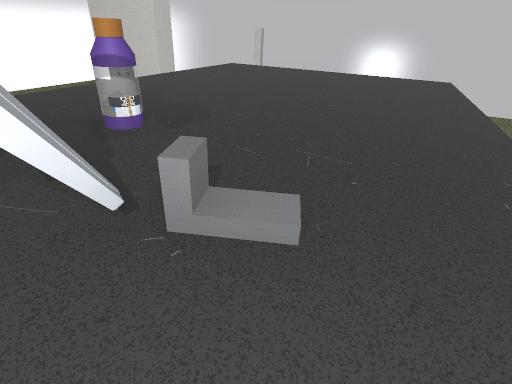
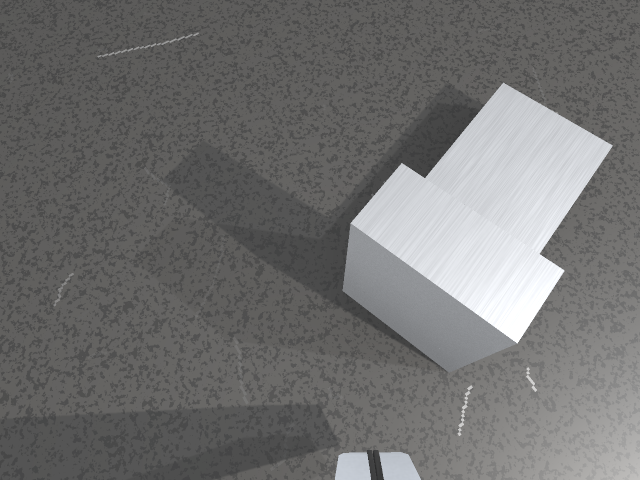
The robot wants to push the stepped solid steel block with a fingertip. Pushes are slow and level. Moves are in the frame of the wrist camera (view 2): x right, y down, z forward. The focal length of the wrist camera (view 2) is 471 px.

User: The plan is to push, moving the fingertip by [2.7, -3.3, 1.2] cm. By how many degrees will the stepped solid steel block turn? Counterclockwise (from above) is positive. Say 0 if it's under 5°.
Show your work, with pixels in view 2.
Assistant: The push goes from [372, 465] to [477, 309].
In view 2, it goes mostly up.
The center of mass is at [465, 234].
The push's line passes right of the center of mass.
Pushing up, right of the center of mass, turns it counterclockwise.
Answer: 17
